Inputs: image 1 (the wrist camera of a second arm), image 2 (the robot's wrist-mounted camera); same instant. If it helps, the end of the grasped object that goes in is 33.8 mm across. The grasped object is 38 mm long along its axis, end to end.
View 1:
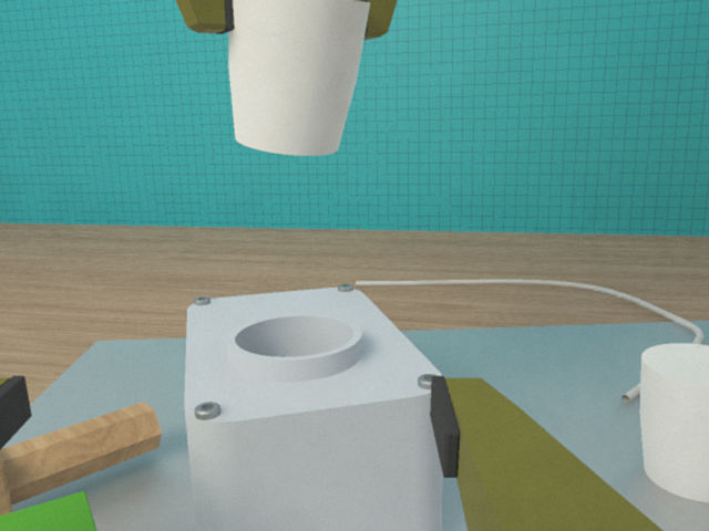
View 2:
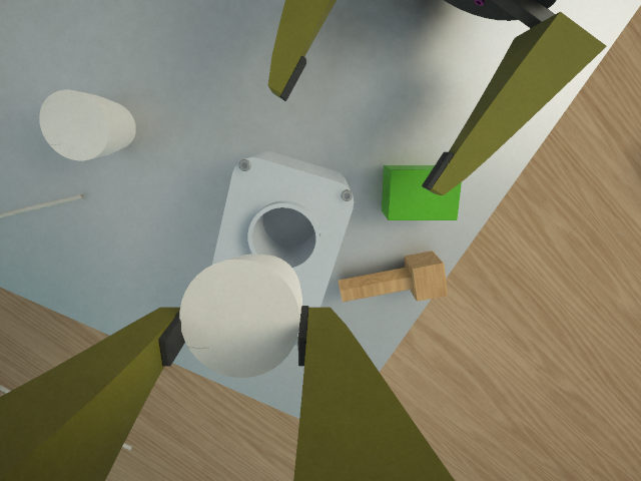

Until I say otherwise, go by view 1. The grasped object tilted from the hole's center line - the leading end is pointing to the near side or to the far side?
far side
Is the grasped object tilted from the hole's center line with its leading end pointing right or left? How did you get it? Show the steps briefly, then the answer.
Leading end at (287, 142)
30 mm back along its center line: (297, 27)
If it were straight, that would be at (281, 27)
The difference has a component of 15.2 px right
At about 3.84 px/mm, that's 15.2 / 3.84 = 4.0 mm
Its back end leans asin(4.0 / 30) = 8° that way, so its leading end points left
So: left
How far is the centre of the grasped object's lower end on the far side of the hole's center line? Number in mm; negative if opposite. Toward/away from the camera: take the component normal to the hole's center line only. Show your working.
View 1: leading end at (287, 142), hole at (294, 334)
View 2: leading end at (265, 289), hole at (284, 238)
Let g be the gap along the axis, d the offset away from view 1's camera, and s the offset to the right in view 1
s ≈ 0.6 mm
In view 1 it looks 52.9 mm out along the axis: 0.94 g + 0.34 d = 52.9
In view 2 it looks 21.6 mm out along the axis: 0.31 g + 0.94 d - 0.1 s = 21.6
Solving: g = 54.4 mm, d = 5.1 mm
So: 5.1
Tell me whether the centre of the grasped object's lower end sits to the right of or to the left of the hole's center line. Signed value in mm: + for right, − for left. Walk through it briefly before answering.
Leading end at (287, 142), hole at (294, 334)
Gap along the axis ≈ 54.5 mm
Pushed straight in, it lands at (296, 329)
Its miss has a component of 2.0 px right
Scale that way ≈ 3.42 px/mm
Offset = 2.0 / 3.42 = 0.6 mm
So: 0.6
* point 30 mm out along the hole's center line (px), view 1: (289, 232)
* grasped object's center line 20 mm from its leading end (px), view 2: (253, 303)
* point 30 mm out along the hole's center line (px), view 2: (277, 258)
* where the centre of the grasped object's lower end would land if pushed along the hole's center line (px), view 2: (279, 246)
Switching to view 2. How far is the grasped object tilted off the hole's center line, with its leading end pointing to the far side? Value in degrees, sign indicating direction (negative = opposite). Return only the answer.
11
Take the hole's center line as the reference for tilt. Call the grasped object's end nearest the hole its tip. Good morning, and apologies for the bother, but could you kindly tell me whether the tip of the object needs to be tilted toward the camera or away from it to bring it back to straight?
Toward
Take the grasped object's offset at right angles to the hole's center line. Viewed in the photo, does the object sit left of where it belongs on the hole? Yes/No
Yes
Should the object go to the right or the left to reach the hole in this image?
The right
